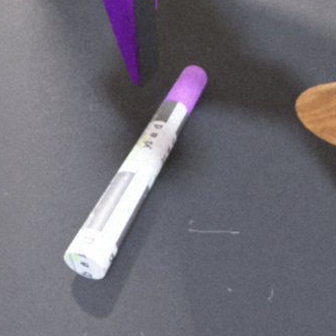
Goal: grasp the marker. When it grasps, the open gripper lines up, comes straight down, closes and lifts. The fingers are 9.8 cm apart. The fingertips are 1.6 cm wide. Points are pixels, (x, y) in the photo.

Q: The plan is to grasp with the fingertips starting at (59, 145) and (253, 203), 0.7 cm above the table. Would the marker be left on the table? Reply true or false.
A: false
